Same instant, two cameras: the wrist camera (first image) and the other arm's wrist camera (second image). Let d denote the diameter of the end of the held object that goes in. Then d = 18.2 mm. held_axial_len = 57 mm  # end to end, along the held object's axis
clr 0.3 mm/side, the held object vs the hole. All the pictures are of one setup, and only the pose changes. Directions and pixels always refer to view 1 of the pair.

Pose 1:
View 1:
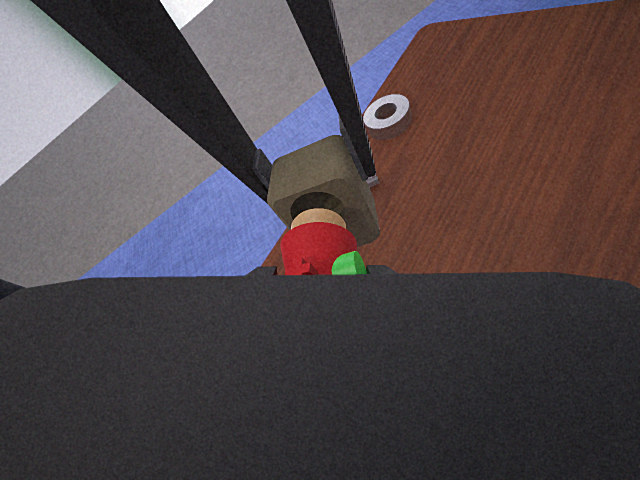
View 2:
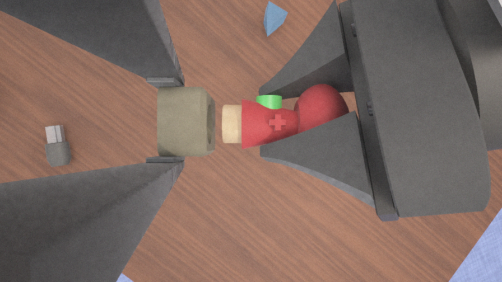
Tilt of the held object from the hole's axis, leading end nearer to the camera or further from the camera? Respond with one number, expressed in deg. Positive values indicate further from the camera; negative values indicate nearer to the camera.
0
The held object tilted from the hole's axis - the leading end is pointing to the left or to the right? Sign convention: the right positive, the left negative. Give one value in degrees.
0
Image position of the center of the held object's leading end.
(318, 226)
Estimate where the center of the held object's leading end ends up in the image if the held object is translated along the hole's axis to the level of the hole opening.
(318, 212)

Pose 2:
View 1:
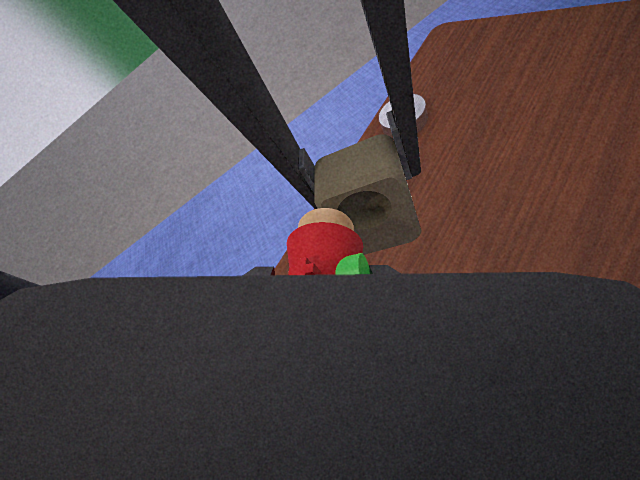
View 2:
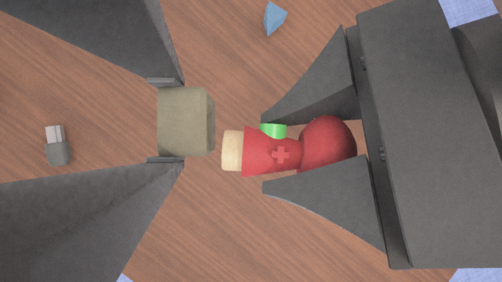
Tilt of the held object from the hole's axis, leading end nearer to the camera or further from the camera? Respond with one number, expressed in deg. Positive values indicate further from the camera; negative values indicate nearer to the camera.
-1
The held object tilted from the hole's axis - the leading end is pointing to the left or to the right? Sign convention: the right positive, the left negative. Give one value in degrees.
+4
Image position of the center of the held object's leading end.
(325, 226)
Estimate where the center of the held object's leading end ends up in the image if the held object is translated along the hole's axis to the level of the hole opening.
(325, 210)
